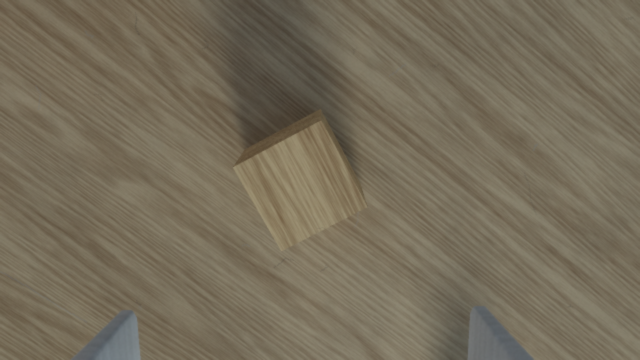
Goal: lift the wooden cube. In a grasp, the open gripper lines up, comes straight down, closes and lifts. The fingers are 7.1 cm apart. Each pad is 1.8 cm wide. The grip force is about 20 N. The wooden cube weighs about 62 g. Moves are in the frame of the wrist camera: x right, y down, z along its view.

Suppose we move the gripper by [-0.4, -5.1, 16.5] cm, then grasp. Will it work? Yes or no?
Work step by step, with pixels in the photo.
Open fingertips: [232, 148] and [375, 146]
Their height above the table: 2.9 cm
Way in: clear.
The fingers overlap it by 1.8 cm from their tips.
Width at the pads: 5.3 cm
Once gripped, the pads press on it about 10° from head-on.
Weight: about 62 g
Center of mass: [301, 176], 1.6 cm horizontally from the middle of where it's gripped
The pads can hold that.
Answer: Yes
